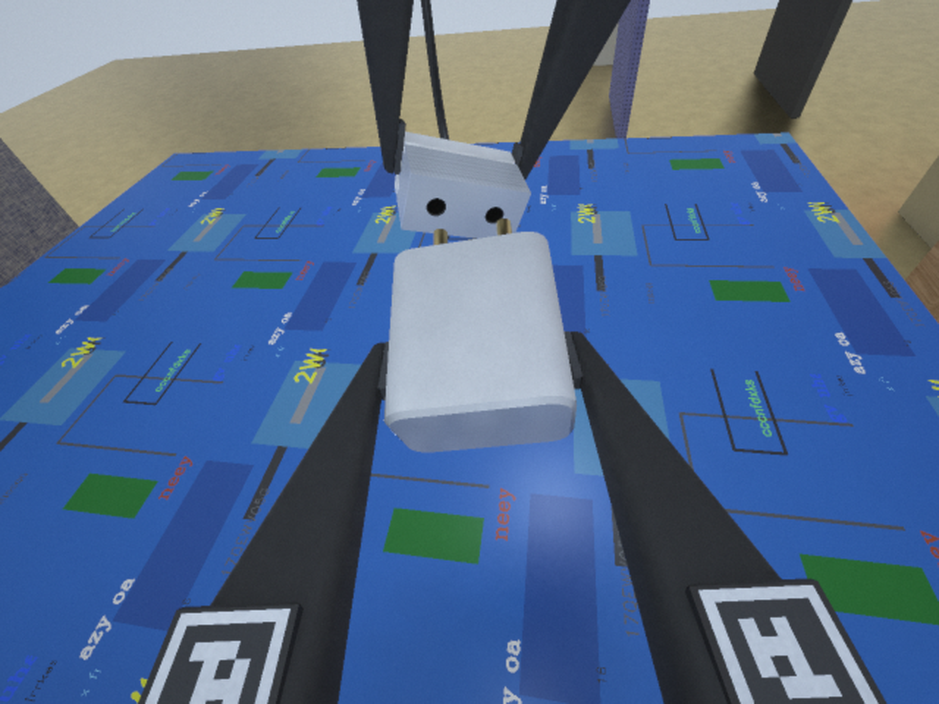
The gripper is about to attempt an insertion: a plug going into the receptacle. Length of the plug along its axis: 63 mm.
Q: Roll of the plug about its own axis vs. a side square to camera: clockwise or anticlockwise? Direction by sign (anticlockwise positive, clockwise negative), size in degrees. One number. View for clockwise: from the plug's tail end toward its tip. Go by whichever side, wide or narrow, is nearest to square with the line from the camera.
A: 7
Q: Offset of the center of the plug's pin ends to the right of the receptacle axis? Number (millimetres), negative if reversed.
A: 0.1
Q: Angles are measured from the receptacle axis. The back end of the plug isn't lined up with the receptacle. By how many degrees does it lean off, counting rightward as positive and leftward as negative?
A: -10°
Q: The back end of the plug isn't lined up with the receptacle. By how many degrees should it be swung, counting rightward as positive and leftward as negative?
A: +10°
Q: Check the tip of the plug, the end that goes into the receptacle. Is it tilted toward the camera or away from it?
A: Toward the camera
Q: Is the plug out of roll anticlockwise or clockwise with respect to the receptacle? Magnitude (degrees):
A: Anticlockwise, 26°
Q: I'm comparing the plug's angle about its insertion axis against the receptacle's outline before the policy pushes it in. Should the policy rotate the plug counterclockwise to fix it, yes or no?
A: No.
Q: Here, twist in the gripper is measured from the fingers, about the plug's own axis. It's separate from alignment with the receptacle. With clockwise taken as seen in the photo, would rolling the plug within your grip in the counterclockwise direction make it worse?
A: Yes
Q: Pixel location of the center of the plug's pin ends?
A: [471, 227]
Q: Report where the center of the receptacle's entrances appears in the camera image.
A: [466, 211]
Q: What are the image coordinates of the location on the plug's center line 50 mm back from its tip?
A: [480, 377]
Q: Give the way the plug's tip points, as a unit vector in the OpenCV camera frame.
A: [-0.04, -0.86, 0.50]
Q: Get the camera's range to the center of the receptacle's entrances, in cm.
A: 14.0 cm
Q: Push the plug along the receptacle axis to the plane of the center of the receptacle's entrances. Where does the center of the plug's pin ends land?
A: [466, 211]
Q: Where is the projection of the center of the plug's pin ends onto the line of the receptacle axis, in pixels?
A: [471, 228]
